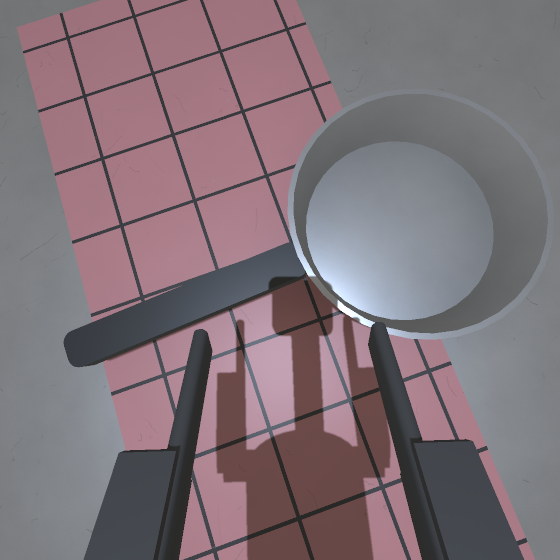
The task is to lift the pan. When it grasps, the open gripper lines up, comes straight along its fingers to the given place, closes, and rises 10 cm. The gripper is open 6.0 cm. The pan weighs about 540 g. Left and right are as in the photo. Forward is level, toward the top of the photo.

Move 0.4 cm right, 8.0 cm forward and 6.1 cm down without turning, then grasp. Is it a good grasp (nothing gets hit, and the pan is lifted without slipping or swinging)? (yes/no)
no

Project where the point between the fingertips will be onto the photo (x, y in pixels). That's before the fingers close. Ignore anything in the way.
(294, 199)

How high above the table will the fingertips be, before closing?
4.6 cm
